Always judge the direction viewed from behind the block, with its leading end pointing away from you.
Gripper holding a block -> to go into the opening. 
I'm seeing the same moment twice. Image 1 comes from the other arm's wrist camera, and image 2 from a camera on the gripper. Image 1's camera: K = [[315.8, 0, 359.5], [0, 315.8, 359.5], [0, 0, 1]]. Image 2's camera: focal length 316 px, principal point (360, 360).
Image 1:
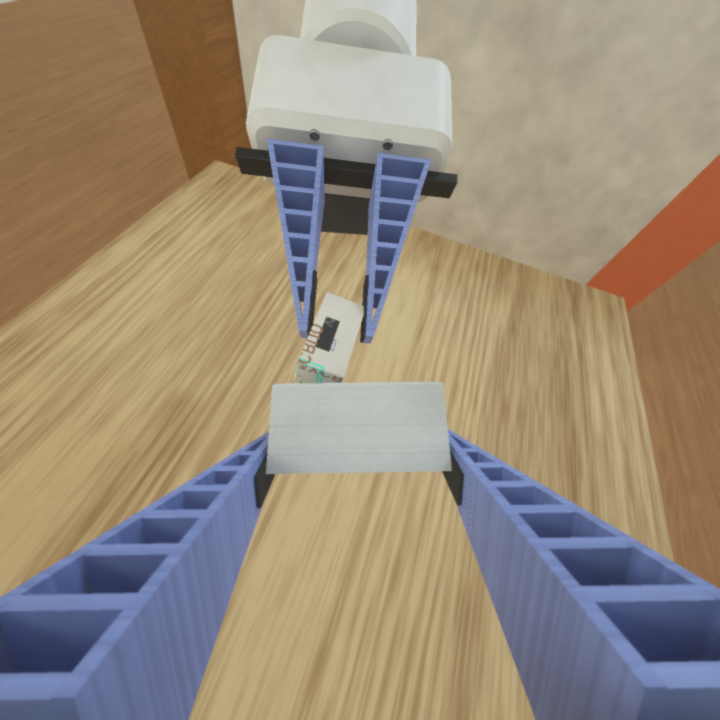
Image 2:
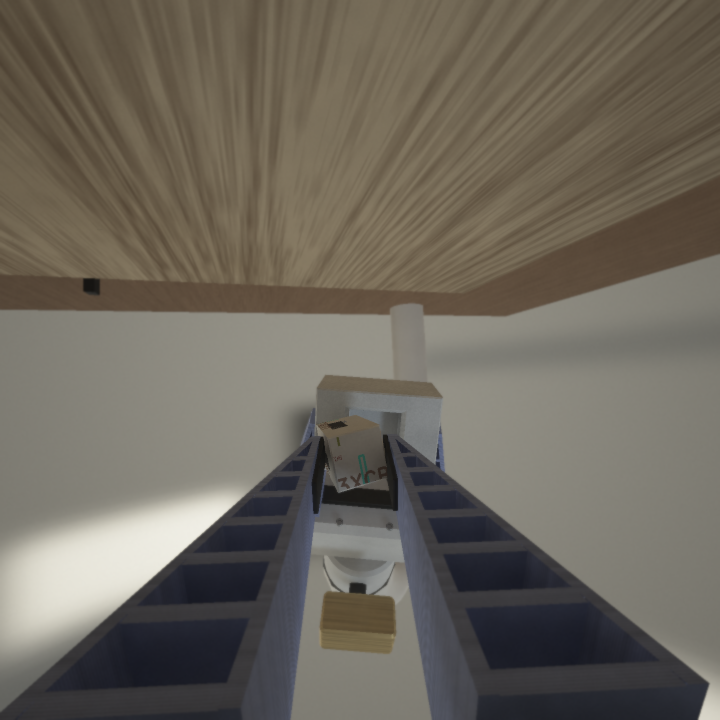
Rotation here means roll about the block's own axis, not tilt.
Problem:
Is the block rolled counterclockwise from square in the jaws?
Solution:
Yes
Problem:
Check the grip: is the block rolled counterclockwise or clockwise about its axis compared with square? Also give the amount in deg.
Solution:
10° counterclockwise
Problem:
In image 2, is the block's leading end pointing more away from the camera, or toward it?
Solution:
Away
